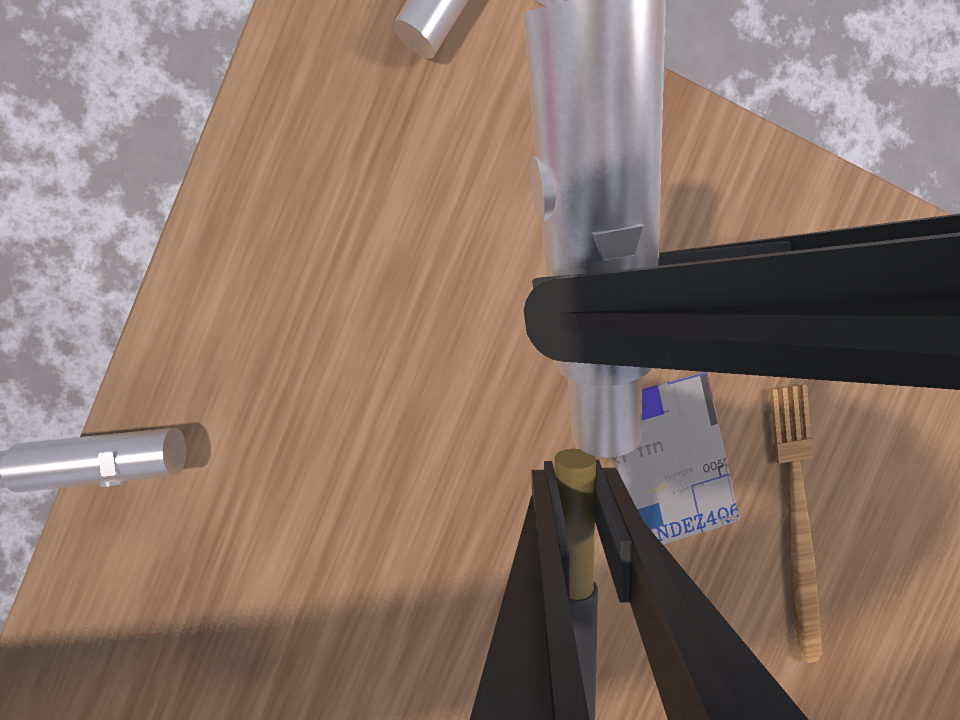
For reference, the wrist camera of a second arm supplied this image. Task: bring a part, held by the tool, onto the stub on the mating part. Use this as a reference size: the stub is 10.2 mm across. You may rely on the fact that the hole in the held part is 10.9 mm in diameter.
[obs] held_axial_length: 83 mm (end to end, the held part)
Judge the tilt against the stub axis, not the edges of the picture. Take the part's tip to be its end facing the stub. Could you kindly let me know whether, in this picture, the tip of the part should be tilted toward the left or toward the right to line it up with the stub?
The tip should be tilted toward the left.
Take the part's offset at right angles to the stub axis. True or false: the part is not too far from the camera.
True
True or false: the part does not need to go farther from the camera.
False
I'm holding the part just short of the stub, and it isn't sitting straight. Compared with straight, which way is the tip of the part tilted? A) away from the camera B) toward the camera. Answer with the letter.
A
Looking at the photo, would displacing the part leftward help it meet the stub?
Yes
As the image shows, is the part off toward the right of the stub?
Yes
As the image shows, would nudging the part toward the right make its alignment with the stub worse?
Yes
